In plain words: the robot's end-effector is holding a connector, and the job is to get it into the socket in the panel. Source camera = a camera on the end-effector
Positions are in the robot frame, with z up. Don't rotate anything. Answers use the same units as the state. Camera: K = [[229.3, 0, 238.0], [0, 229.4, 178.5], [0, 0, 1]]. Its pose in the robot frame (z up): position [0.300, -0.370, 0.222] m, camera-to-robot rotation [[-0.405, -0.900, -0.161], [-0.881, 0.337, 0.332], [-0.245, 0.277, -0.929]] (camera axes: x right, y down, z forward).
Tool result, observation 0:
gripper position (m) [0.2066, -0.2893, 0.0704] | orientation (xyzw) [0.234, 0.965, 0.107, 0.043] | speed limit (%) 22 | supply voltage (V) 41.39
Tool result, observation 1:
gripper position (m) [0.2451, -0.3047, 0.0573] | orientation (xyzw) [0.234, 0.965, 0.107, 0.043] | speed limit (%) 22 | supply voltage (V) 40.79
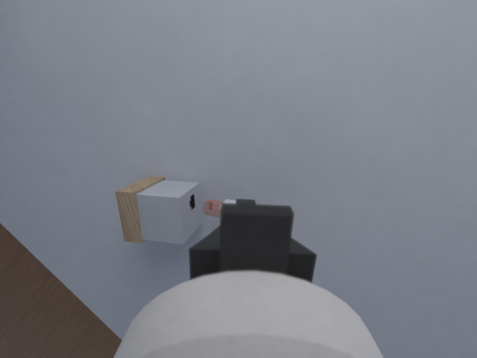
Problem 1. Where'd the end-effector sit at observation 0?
[0.2066, -0.2893, 0.0704]
